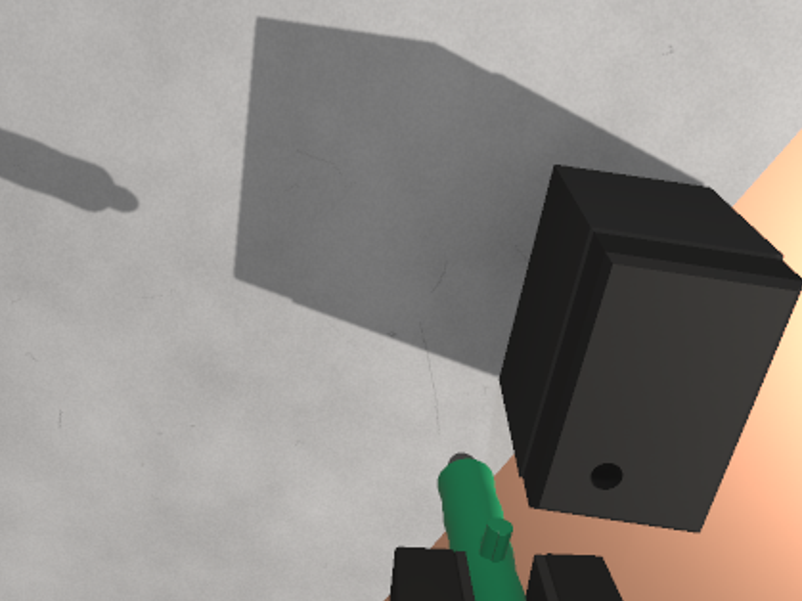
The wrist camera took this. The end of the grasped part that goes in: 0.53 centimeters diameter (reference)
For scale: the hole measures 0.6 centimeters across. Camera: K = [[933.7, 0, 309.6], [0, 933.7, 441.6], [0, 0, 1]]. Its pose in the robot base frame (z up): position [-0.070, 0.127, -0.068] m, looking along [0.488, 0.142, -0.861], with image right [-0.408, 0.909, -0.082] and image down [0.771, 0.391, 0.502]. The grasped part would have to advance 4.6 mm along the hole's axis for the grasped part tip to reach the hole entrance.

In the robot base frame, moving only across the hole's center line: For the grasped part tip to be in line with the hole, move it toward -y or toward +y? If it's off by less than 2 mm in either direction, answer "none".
+y

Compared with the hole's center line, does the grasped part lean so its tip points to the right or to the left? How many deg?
left, 3 degrees

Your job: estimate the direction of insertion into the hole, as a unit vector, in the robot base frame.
[0.00, 0.00, -1.00]

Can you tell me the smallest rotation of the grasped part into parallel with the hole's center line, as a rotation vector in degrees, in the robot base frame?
[4, 0, 0]

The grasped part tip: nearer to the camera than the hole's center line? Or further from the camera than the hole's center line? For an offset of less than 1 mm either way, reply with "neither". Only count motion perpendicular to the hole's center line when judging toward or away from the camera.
nearer

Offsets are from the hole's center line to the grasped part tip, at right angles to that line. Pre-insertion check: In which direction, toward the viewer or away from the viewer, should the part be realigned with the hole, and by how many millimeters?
Away from the viewer, 13.1 mm

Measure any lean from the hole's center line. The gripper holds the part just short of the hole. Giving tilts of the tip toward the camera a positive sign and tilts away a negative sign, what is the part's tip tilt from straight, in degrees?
+2°

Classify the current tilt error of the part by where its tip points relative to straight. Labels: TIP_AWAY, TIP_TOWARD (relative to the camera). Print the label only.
TIP_TOWARD

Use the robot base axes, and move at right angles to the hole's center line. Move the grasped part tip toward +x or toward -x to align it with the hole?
-x

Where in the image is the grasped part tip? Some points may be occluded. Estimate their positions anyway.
[460, 461]

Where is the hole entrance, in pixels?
[606, 476]

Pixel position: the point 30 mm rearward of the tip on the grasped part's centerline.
[483, 563]

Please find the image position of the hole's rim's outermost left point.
[590, 479]

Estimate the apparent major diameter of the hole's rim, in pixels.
33 px

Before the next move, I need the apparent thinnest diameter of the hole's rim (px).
26 px

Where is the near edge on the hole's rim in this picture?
[603, 463]

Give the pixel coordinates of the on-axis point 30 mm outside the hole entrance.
[642, 575]

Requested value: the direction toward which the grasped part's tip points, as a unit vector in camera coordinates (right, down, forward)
[0.02, -0.52, 0.85]

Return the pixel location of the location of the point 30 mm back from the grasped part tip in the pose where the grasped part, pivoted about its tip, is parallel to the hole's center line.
[471, 560]

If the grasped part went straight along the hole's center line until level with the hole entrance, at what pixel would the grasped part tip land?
[459, 449]
